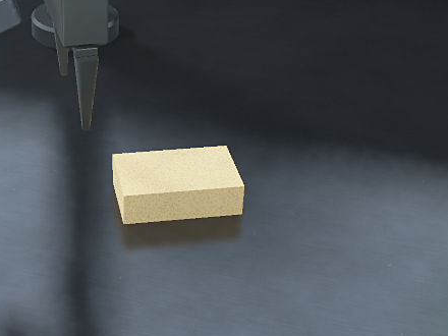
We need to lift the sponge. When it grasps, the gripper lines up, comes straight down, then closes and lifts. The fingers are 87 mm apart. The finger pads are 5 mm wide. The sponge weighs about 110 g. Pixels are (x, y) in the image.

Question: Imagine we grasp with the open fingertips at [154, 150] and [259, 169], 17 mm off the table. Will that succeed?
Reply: No
